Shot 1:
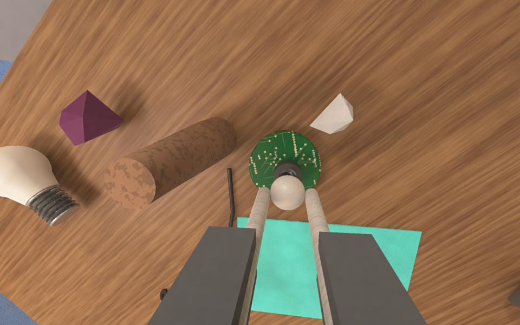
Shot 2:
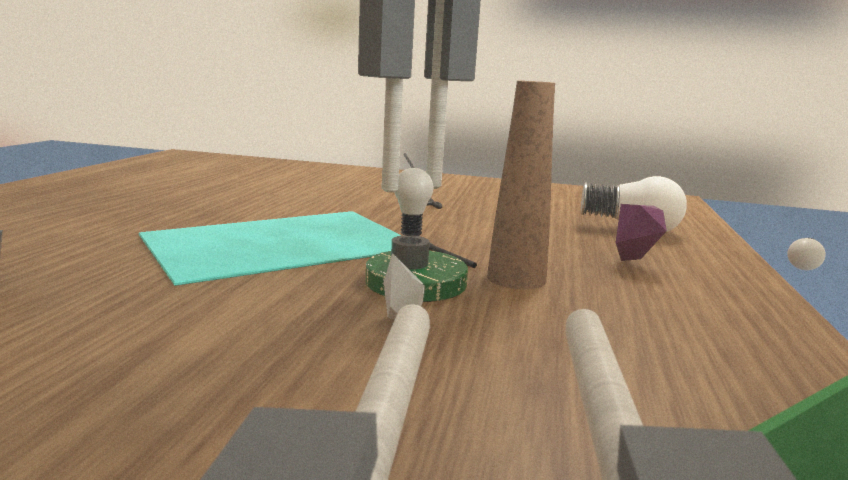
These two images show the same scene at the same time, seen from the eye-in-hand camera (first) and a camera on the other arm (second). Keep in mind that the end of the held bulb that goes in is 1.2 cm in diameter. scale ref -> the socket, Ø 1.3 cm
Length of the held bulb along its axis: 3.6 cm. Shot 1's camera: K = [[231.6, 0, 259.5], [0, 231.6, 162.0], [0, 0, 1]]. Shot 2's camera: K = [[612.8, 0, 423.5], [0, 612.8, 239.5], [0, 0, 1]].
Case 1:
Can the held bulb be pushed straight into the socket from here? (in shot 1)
Yes. It's lined up and straight, so guide it straight in.
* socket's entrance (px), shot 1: (287, 177)
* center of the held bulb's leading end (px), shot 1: (287, 178)
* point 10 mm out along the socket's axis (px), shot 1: (288, 181)
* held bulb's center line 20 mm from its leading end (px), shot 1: (287, 189)
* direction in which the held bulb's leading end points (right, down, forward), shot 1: [0.12, -0.26, 0.96]
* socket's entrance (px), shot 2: (410, 240)
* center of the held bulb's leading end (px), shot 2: (411, 233)
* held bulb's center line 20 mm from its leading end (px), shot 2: (413, 197)
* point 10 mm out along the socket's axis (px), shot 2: (411, 222)
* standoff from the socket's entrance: 3.9 mm
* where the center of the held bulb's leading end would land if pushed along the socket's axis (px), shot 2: (410, 240)
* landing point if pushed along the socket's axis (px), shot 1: (287, 177)
